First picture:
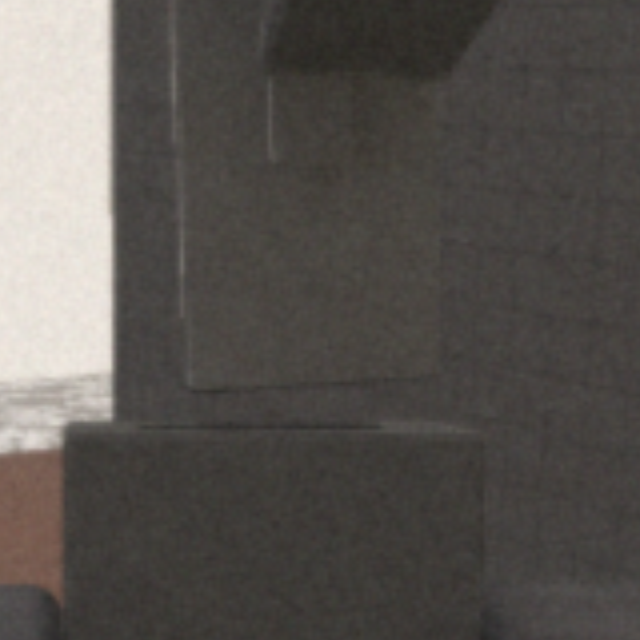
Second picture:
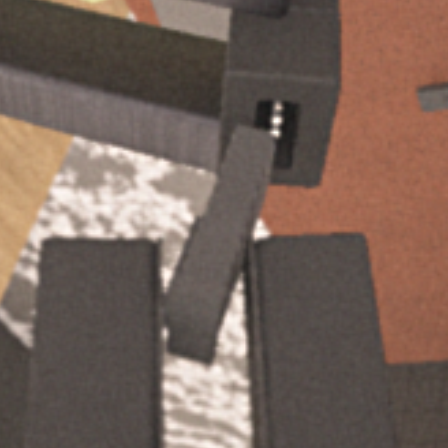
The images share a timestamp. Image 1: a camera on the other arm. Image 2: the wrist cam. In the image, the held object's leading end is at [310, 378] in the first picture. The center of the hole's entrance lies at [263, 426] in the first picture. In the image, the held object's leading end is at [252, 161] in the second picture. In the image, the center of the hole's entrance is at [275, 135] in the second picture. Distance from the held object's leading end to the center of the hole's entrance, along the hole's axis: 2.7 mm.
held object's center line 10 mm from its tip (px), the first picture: [305, 187]
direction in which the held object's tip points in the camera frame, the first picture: [0.06, 0.93, 0.35]
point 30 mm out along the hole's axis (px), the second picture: [258, 353]
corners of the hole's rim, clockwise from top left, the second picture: [257, 99], [303, 102], [291, 169], [249, 166]
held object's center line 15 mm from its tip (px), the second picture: [219, 255]
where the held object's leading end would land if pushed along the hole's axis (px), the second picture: [253, 145]
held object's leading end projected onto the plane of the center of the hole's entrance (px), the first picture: [309, 429]

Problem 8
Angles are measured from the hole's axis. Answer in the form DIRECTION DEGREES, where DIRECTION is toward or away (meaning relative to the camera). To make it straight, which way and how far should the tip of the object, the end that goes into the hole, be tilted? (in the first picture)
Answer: toward 11

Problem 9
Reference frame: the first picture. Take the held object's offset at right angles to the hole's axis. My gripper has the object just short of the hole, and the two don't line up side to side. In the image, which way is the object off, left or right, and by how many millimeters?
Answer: Right, 2 mm

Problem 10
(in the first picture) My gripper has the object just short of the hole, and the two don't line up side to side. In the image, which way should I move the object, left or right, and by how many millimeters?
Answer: Left, 2 mm

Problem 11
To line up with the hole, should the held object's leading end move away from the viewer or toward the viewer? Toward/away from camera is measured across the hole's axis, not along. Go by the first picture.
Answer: away

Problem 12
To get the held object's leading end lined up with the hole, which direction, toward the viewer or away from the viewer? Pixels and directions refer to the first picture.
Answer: away

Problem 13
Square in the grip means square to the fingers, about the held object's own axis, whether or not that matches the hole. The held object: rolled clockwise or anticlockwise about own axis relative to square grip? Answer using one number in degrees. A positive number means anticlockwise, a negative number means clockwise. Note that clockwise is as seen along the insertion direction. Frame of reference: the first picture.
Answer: -1

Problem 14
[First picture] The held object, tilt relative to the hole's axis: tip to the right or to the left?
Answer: right

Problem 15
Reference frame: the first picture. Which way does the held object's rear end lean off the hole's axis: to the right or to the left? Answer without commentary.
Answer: left
